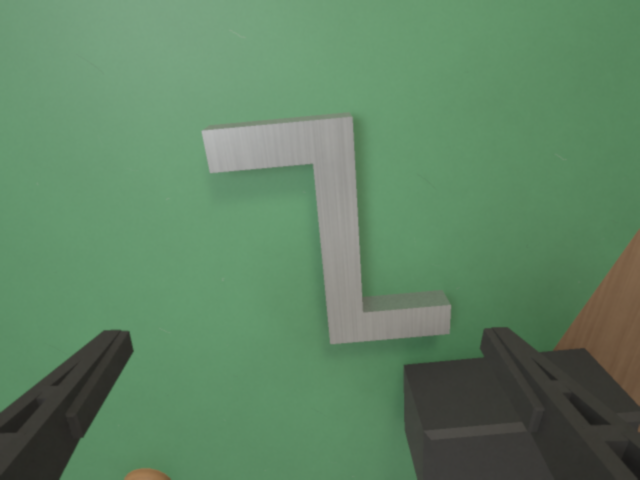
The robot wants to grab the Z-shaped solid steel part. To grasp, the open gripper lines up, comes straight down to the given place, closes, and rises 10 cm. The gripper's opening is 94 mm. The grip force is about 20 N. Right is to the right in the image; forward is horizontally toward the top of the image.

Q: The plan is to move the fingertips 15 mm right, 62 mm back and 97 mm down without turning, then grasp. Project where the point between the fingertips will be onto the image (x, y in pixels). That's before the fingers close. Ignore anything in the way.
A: (337, 319)

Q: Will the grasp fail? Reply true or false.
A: true

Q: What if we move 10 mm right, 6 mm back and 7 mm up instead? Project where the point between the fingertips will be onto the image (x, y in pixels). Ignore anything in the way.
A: (348, 373)

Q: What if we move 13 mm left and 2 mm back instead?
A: (262, 345)
